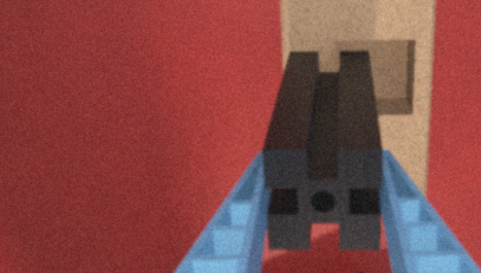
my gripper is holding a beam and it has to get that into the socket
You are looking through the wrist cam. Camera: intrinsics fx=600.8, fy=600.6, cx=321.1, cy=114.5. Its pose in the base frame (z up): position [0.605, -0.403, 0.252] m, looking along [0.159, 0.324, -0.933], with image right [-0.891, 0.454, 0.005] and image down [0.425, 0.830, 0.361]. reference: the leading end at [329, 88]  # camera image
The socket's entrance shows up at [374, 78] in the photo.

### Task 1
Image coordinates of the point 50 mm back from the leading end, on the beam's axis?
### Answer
[326, 143]
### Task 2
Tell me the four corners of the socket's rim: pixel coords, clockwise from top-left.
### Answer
[334, 40], [415, 39], [412, 114], [335, 116]
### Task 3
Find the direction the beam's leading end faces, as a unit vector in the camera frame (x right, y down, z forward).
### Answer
[0.03, -0.39, 0.92]
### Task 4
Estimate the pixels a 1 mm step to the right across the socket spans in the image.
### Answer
2.6
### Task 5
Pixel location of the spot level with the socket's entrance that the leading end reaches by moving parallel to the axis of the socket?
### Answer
[329, 87]
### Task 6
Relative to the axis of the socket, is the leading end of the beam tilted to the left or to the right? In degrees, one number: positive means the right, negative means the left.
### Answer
2
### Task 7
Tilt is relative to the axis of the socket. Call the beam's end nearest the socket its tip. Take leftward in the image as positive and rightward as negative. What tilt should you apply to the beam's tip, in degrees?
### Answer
2°
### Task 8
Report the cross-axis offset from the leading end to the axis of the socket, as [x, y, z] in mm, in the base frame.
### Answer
[-17.1, 4.8, 0.0]
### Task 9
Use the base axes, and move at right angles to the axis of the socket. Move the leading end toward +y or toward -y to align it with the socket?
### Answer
+y
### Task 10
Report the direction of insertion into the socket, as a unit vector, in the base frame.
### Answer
[0.00, 0.00, -1.00]
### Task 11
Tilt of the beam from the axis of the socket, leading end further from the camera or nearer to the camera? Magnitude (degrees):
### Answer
Nearer, 1°
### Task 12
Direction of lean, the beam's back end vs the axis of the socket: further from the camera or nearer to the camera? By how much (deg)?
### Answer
Further, 1°
